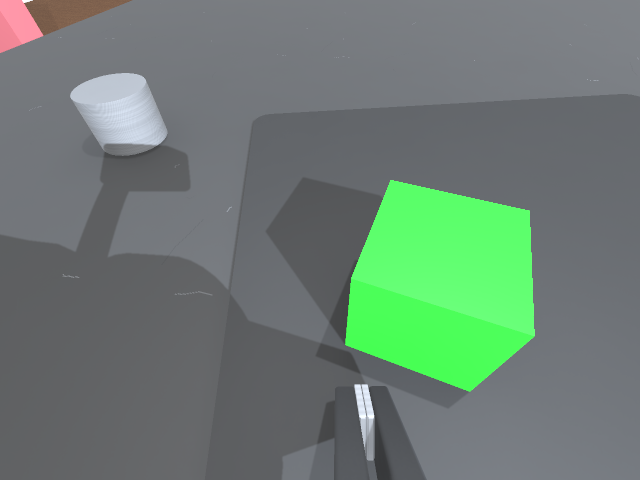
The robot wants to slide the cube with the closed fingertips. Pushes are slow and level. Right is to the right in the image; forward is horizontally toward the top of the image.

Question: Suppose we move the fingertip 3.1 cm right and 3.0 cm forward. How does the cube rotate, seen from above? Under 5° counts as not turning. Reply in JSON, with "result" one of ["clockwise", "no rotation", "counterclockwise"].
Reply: {"result": "counterclockwise"}
